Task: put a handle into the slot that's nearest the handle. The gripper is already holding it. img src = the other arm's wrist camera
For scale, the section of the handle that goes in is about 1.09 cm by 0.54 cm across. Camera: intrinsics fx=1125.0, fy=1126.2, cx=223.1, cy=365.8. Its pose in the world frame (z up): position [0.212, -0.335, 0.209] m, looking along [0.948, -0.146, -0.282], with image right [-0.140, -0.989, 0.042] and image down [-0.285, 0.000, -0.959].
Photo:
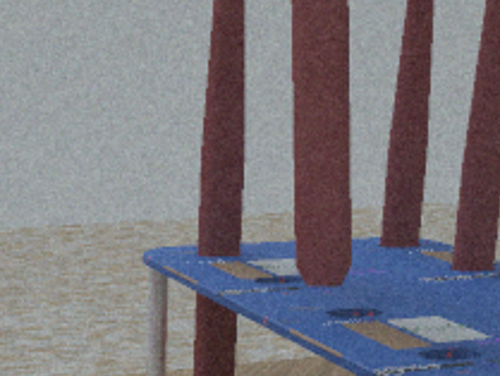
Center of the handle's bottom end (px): (323, 286)
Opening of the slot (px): (354, 312)
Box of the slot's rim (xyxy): [325, 308, 383, 317]
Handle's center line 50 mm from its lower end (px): (320, 21)
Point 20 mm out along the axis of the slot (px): (362, 209)
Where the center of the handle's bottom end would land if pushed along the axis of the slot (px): (322, 310)
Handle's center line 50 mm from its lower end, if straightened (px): (342, 13)
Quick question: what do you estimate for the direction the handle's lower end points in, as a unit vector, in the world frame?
[-0.23, -0.03, -0.97]
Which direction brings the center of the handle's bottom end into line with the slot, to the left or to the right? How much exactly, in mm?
Right, 6 mm
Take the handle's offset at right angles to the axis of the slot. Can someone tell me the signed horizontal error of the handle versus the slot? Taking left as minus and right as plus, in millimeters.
-6 mm
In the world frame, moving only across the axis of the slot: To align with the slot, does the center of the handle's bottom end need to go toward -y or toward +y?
-y
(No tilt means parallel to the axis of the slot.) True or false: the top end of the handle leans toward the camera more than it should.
False
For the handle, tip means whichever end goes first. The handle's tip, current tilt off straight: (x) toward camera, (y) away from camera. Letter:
x
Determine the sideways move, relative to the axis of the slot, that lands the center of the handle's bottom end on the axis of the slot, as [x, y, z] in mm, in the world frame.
[-1.3, -6.1, 0.0]
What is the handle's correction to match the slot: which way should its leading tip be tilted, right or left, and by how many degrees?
Left, 5 degrees
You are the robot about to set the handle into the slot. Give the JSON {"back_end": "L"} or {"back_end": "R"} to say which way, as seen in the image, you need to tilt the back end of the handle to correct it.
{"back_end": "R"}
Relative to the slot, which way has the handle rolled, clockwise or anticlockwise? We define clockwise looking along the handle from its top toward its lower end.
Clockwise
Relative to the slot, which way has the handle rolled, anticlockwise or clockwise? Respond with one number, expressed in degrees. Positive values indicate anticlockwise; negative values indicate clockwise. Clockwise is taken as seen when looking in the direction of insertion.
-26
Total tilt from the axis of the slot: 13 degrees
